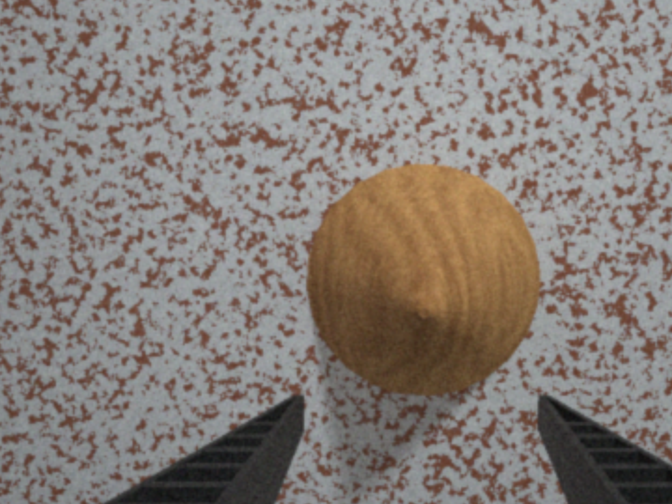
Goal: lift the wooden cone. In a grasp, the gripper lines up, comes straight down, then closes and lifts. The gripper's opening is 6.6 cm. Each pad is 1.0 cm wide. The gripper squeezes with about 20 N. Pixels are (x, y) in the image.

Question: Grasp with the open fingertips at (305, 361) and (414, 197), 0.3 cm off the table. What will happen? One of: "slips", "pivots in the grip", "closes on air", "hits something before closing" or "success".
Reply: hits something before closing
